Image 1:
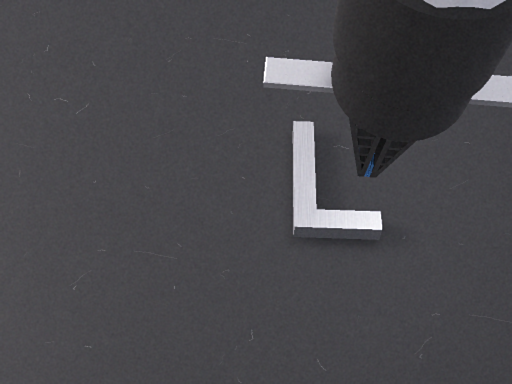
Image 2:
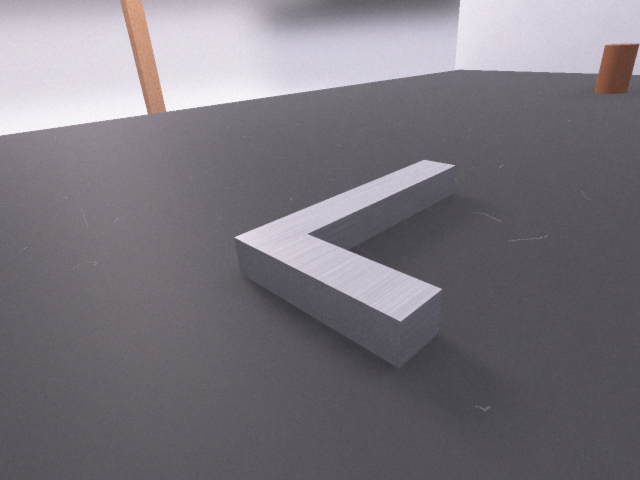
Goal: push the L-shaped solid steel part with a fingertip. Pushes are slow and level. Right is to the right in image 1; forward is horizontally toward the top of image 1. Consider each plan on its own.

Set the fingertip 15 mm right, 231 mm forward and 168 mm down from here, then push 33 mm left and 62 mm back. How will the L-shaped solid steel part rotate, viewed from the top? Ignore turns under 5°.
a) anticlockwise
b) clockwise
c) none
a

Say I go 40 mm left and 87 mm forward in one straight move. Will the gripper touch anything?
No

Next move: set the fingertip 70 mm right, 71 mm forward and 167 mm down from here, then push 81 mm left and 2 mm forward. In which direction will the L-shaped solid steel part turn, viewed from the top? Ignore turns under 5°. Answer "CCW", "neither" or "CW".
CW

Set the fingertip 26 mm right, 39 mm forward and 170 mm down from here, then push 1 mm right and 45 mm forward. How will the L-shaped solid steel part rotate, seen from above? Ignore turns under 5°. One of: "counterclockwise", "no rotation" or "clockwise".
counterclockwise

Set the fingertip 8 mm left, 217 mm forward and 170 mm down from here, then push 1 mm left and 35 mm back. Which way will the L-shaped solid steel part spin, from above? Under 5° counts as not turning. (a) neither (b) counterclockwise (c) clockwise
a
